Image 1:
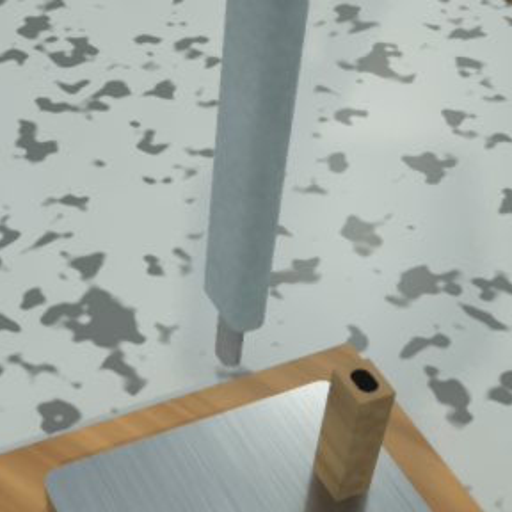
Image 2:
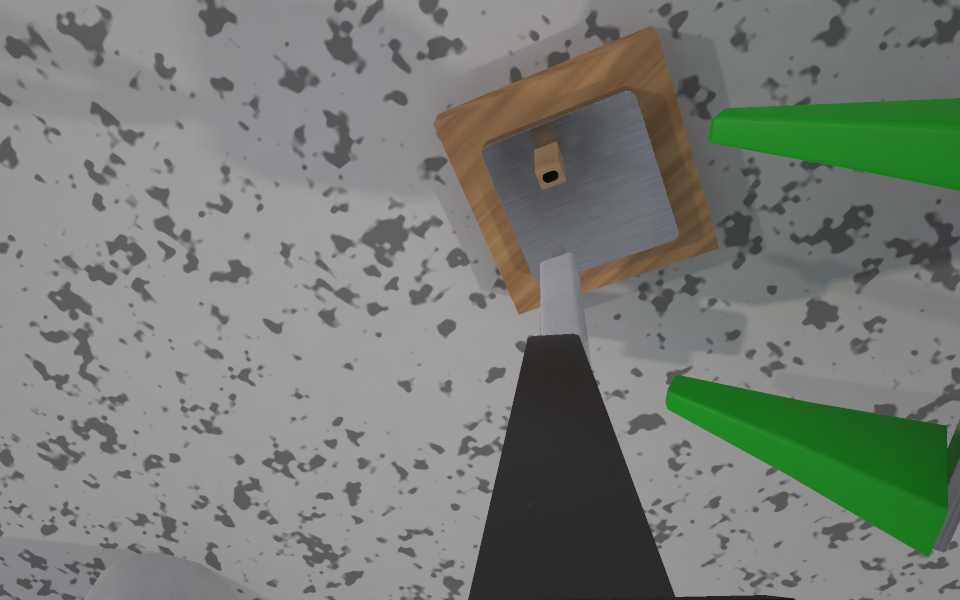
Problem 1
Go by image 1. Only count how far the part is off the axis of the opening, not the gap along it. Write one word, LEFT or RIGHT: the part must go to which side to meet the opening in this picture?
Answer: RIGHT
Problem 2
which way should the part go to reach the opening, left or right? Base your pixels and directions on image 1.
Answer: right
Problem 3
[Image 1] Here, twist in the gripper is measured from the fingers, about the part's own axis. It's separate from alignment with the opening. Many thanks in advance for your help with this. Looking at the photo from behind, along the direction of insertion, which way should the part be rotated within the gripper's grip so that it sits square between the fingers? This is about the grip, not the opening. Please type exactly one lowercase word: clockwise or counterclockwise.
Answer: clockwise
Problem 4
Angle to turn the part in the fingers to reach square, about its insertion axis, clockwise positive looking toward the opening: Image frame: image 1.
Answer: +16°
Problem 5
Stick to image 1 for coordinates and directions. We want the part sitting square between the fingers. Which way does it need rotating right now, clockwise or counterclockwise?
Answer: It needs rotating clockwise, by 16°.
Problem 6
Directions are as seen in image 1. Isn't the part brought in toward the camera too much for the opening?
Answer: Yes
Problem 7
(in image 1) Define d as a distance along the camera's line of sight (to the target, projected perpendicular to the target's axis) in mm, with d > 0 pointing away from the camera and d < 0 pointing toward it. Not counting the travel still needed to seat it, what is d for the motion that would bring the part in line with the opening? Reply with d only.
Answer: 6.3
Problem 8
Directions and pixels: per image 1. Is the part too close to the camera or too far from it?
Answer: Too close
